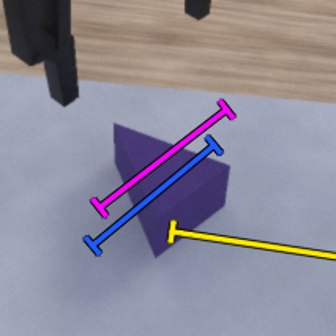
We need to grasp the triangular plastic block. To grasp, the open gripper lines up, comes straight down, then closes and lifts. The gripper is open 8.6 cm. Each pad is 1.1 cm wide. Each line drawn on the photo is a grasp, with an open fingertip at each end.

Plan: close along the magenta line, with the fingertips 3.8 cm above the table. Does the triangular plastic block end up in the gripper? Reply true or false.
false
